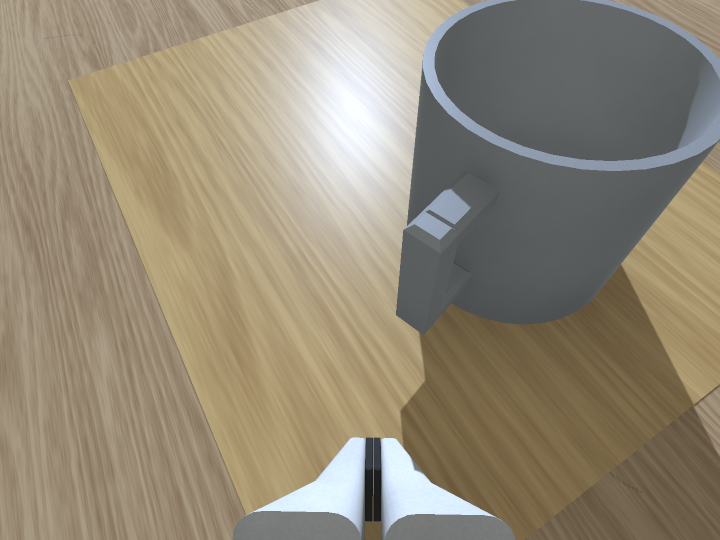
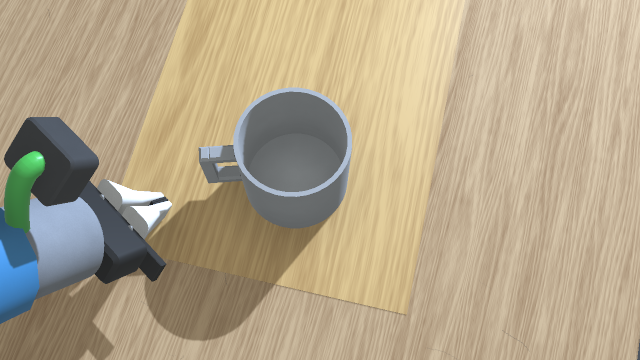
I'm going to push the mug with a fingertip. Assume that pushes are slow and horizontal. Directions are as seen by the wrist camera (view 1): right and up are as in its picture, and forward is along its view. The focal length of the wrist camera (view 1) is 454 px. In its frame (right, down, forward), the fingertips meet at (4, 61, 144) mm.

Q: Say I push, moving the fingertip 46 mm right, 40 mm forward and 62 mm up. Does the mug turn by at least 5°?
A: No.
